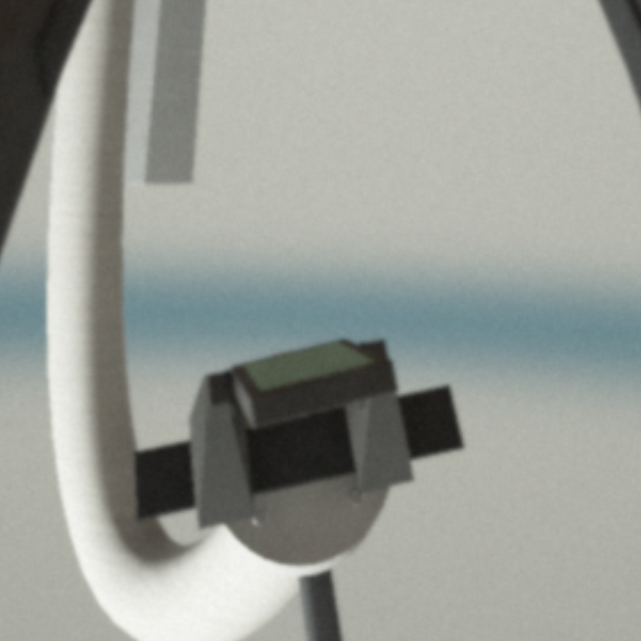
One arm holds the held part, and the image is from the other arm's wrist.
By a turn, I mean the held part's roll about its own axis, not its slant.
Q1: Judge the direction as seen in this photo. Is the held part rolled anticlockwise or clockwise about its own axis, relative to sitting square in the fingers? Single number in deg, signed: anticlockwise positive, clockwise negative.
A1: 2

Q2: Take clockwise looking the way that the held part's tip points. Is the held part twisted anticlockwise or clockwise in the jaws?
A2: Clockwise

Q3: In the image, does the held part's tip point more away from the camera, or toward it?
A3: Toward

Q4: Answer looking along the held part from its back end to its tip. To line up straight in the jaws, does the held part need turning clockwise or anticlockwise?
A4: Anticlockwise
